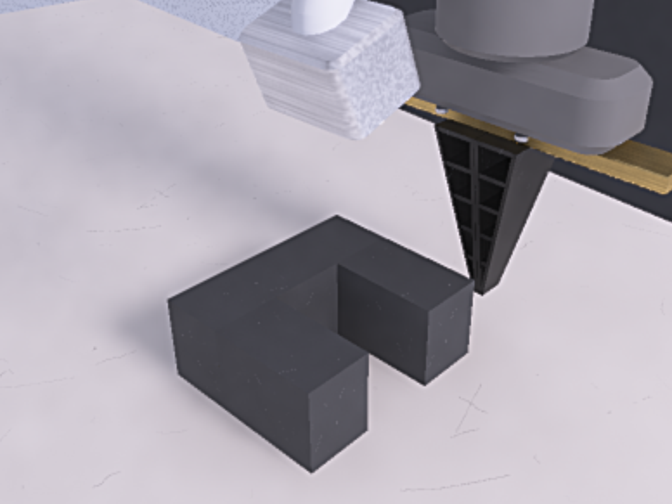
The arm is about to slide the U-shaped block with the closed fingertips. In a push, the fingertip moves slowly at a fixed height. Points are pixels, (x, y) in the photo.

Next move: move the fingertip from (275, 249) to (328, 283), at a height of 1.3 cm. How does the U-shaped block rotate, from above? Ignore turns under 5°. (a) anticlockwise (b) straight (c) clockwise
c
